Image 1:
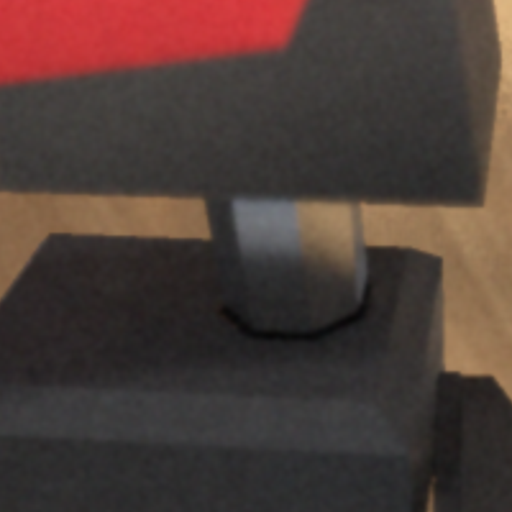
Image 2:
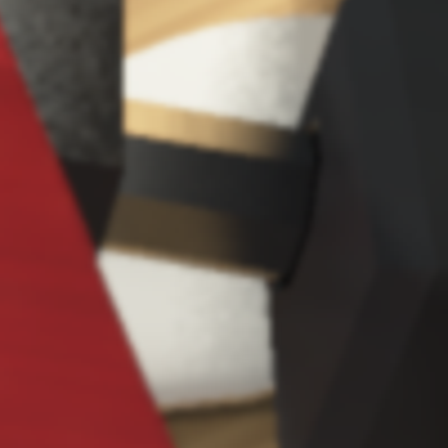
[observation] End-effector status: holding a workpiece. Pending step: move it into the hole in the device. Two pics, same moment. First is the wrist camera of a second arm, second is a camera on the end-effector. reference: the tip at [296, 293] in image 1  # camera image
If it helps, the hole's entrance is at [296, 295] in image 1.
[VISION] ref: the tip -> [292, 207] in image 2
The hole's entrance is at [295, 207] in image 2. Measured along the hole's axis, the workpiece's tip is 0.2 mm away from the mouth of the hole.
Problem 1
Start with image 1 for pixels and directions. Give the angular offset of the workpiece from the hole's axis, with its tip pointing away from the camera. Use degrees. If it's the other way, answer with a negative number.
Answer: 0
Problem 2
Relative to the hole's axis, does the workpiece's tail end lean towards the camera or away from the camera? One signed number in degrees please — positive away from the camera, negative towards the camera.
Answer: 0
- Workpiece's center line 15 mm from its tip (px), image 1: [270, 91]
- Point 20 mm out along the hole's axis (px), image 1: [262, 13]
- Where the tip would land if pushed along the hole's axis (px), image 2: [295, 207]
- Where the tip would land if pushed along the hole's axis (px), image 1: [296, 295]
